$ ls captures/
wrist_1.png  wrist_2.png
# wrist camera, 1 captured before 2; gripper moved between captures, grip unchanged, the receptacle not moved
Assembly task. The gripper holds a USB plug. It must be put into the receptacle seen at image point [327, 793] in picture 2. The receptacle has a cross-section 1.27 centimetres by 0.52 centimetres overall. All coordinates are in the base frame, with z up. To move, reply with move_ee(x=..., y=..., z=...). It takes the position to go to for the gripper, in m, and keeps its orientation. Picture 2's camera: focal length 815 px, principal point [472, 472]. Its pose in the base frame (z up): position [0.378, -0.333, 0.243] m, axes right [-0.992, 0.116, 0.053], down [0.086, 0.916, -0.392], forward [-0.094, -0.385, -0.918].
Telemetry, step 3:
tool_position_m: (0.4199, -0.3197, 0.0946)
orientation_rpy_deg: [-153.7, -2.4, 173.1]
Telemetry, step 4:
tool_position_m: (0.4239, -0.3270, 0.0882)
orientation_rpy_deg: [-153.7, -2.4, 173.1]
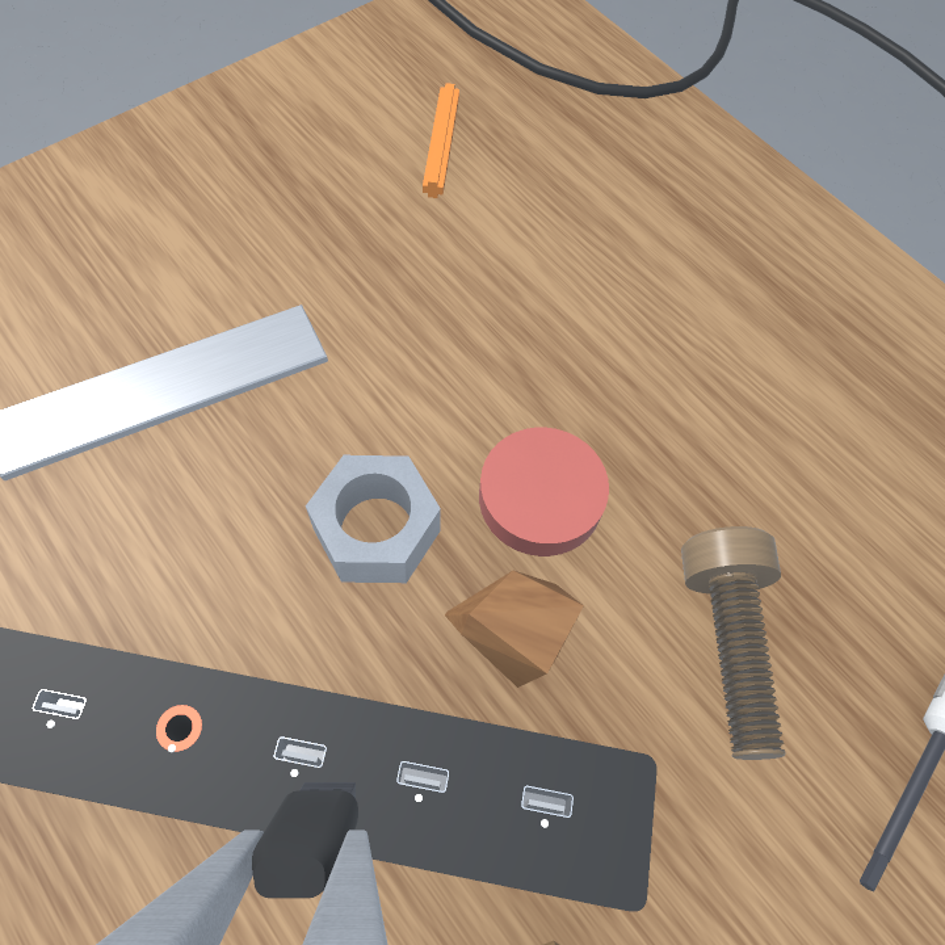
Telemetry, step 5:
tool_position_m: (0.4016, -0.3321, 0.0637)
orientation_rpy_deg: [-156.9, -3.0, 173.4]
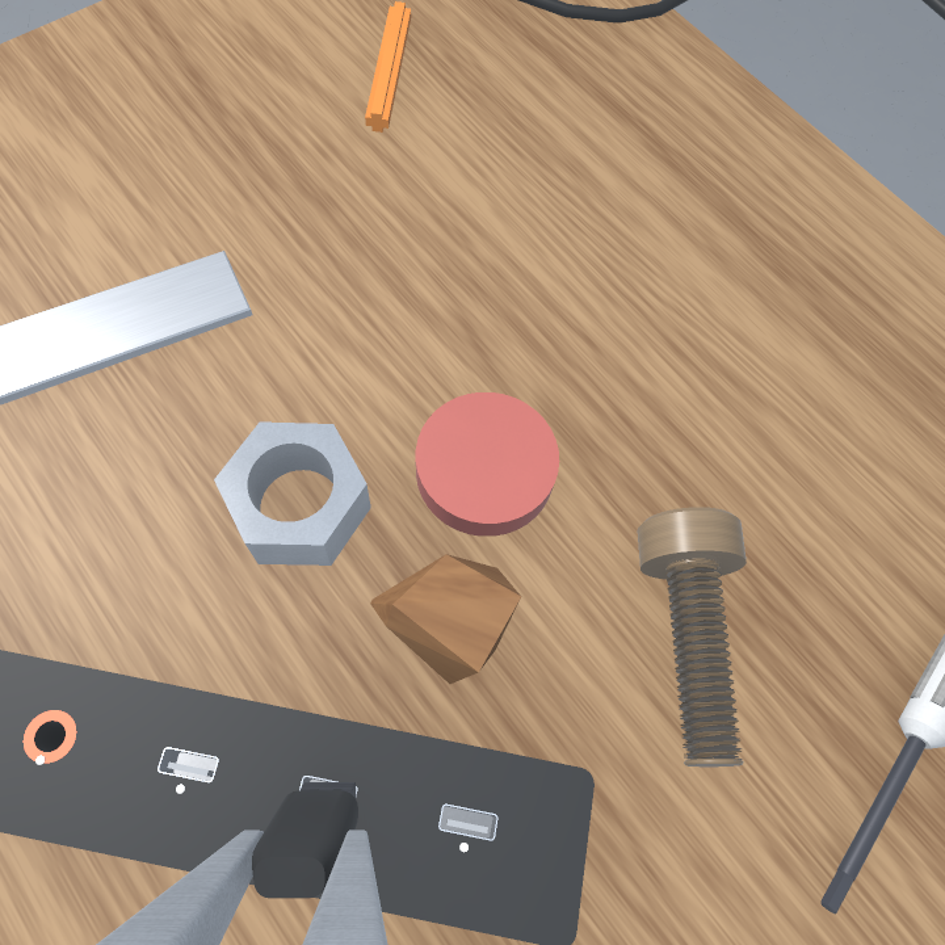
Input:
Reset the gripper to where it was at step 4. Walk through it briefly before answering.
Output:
Now at (0.4016, -0.3321, 0.0637)
Move by (0.0223, 0.0051, 0.0245)
x: 0.4016 + 0.0223 = 0.4239
y: -0.3321 + 0.0051 = -0.3270
z: 0.0637 + 0.0245 = 0.0882
So: move_ee(x=0.4239, y=-0.3270, z=0.0882)

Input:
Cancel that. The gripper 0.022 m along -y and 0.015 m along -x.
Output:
move_ee(x=0.3866, y=-0.3541, z=0.0637)

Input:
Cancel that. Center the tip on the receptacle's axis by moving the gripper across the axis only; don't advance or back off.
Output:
move_ee(x=0.4022, y=-0.3318, z=0.0637)
